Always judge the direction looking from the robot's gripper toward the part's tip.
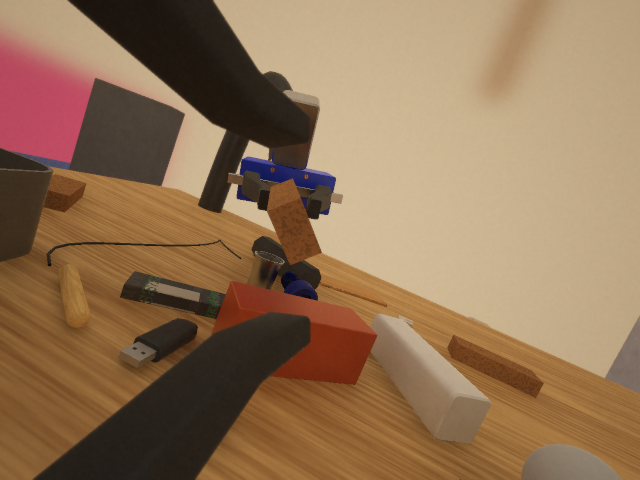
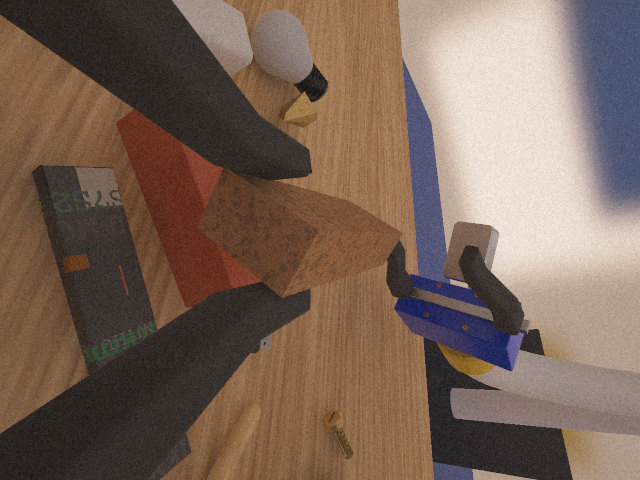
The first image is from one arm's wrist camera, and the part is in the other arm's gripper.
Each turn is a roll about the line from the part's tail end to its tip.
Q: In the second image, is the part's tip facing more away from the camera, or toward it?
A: Away
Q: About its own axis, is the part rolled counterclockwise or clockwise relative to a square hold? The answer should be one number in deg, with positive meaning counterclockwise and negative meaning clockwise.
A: -32
